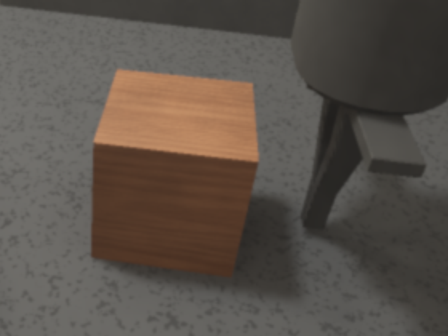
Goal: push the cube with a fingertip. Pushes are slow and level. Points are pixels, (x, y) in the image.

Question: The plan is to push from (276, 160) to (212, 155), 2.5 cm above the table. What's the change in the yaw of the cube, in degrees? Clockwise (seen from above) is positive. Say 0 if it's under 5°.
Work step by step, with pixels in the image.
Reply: In the image, it goes mostly left.
The center of mass is at (172, 169). Projected to the push's height, it's at (170, 182).
The push's line passes above the center of mass.
Pushing left, above the center of mass, turns it counterclockwise.
Answer: -11
